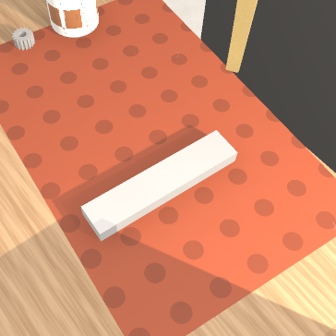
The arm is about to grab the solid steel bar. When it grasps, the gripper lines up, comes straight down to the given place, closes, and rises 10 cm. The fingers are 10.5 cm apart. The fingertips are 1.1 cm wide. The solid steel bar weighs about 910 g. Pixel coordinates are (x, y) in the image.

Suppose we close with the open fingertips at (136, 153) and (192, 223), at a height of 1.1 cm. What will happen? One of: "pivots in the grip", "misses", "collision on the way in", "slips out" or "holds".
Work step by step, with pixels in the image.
Way in: clear.
The fingers overlap it by 0.6 cm from their tips.
Width at the pads: 3.7 cm
Once gripped, the pads press on it head-on.
Weight: about 910 g
Center of mass: (161, 182), 0.3 cm horizontally from the middle of where it's gripped
The pads can hold that.
Answer: holds
